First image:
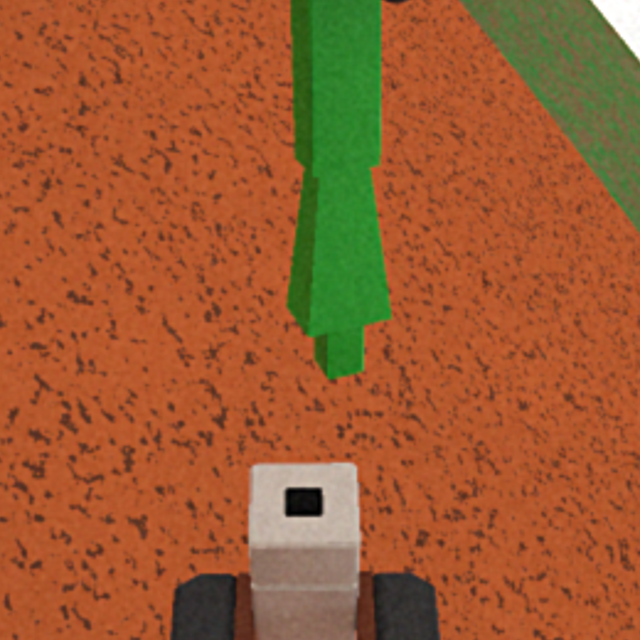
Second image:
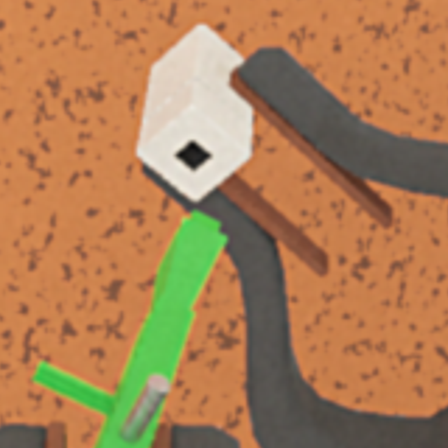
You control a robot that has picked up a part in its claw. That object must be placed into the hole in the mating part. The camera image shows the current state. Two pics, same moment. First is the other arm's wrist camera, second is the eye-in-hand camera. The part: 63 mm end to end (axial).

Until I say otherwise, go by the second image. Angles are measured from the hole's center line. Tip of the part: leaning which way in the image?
Right
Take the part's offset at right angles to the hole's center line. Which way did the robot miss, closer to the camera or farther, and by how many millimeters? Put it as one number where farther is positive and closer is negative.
-2.7 mm
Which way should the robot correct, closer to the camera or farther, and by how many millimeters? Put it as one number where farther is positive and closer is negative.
+2.7 mm
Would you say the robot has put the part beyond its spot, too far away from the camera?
No
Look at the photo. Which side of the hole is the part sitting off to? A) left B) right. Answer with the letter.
B
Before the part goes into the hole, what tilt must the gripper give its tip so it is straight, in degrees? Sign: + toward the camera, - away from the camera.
+5°
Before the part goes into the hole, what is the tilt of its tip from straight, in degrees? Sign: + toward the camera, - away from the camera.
-5°
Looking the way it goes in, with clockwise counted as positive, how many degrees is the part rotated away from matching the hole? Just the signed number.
-21
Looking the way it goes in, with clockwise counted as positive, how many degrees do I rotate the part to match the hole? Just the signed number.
+21
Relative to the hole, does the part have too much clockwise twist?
No.
